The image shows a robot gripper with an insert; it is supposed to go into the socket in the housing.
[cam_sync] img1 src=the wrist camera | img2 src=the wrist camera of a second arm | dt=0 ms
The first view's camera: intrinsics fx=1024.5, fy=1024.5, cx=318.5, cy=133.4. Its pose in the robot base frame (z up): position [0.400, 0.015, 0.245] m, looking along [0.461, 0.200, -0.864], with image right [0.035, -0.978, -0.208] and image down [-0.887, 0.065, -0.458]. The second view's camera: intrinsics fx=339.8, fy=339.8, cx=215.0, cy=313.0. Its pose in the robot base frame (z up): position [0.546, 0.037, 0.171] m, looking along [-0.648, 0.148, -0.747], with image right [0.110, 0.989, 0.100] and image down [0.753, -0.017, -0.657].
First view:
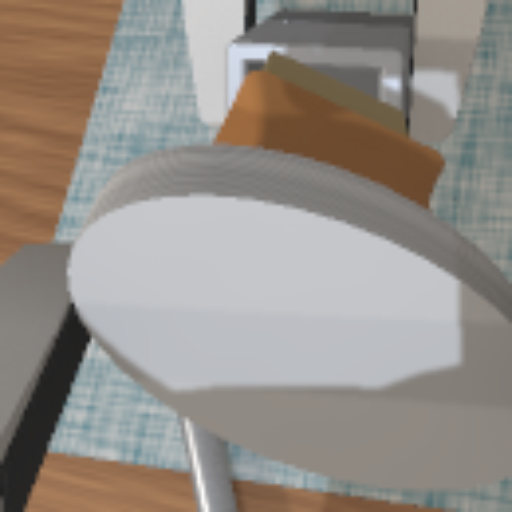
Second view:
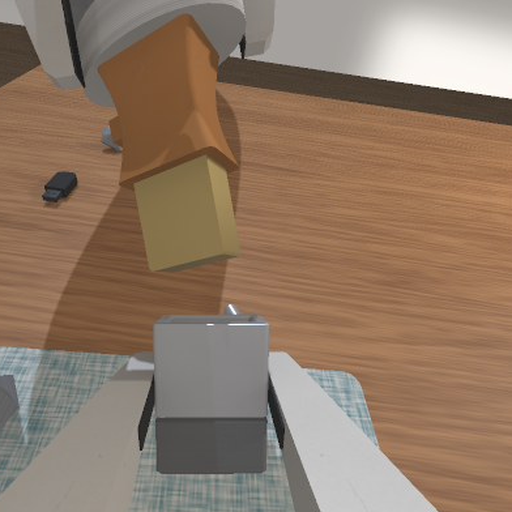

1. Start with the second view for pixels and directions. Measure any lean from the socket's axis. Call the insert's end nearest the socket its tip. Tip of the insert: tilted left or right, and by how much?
Right by 10.1°
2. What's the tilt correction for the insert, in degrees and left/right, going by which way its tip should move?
10.1° left
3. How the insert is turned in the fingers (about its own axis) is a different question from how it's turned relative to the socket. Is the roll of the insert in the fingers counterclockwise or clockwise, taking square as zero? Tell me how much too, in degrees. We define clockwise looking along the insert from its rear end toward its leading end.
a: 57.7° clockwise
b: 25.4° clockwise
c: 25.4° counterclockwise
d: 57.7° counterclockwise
b
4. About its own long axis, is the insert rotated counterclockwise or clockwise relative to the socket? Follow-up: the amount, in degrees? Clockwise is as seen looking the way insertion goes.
Clockwise, 25.4°
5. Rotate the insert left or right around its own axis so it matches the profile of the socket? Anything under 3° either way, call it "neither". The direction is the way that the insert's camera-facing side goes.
Right
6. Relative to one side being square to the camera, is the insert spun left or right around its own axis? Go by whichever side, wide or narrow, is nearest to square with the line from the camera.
Left
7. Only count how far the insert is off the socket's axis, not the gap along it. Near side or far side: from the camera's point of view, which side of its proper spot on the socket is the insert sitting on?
Near side
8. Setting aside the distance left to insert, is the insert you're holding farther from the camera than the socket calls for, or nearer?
Nearer
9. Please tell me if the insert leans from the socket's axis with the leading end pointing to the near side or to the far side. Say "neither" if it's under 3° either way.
Near side
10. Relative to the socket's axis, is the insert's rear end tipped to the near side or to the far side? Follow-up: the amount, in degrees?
Far side, 5.9°
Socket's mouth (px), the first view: (311, 104)
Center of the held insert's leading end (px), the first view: (320, 111)
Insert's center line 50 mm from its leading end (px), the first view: (320, 266)
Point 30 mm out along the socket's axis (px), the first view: (272, 153)
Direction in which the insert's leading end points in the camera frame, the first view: [0.00, -0.36, 0.93]
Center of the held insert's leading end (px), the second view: (195, 264)
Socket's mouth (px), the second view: (211, 318)
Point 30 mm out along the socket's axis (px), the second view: (211, 210)
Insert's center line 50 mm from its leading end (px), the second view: (162, 79)
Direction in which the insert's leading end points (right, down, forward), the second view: [0.18, 0.98, 0.02]
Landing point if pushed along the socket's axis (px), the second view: (196, 319)
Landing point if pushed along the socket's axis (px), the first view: (336, 90)
